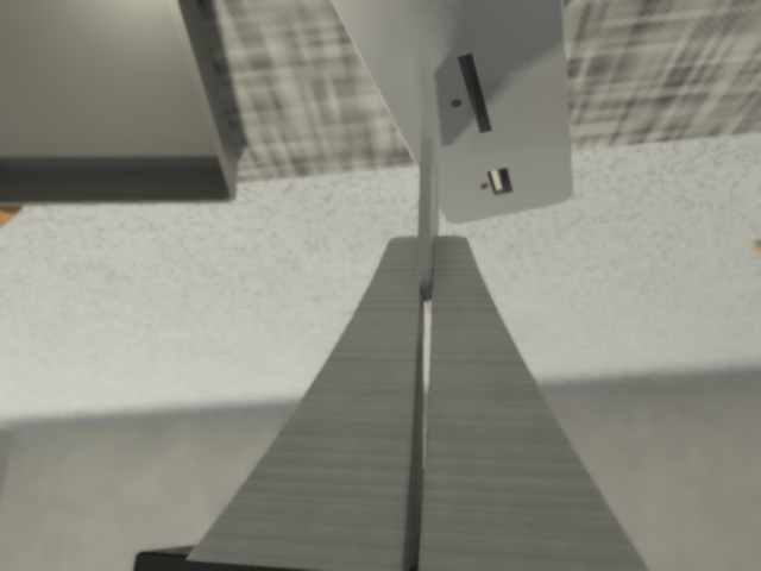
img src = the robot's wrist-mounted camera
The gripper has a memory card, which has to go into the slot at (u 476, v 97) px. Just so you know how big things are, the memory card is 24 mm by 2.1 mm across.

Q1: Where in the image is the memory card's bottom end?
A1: [431, 151]

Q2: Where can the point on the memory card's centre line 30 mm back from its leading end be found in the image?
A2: [428, 283]

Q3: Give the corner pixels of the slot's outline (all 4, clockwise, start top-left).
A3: [457, 57], [471, 53], [492, 130], [480, 133]

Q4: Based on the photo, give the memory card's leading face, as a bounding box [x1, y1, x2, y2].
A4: [421, 114, 439, 181]

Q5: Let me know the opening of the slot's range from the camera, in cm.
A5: 12.2 cm

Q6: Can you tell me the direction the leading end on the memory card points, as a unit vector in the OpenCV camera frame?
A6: [0.05, -0.93, 0.36]

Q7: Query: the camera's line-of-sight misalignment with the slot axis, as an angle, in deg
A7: 51°

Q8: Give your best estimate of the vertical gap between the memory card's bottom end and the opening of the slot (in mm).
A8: 6.3 mm

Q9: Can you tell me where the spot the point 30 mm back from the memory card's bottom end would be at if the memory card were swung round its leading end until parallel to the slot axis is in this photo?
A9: [445, 283]

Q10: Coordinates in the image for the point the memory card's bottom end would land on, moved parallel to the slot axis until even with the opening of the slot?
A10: [428, 126]

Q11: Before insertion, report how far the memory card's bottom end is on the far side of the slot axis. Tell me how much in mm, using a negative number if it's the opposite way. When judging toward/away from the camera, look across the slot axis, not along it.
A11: +6.9

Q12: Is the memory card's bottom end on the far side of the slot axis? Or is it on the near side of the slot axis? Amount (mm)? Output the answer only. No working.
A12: Far side, 6.9 mm

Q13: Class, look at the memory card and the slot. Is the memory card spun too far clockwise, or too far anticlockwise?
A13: clockwise

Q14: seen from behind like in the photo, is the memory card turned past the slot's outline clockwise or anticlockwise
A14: clockwise

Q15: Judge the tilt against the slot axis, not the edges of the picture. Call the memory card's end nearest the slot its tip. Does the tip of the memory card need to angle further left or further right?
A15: Further left

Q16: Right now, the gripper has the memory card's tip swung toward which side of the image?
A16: Right
